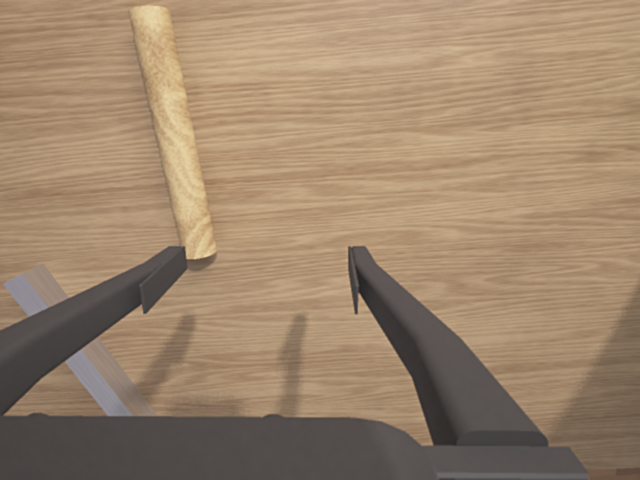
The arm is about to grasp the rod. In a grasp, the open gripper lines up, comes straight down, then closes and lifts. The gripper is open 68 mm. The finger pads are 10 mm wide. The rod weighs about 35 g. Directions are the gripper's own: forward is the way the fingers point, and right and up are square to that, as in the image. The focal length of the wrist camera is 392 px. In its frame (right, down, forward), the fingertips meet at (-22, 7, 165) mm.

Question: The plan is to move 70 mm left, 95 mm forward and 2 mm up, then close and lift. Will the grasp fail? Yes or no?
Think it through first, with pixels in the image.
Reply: Open fingertips: (128, 205) and (232, 205)
Their height above the table: 13 mm
Way in: clear.
The fingers overlap it by 10 mm from their tips.
Width at the pads: 22 mm
Once gripped, the pads press on it about 10° from head-on.
Weight: about 35 g
Center of mass: (177, 142), 40 mm horizontally from the middle of where it's gripped
The pads can hold that.
Answer: No
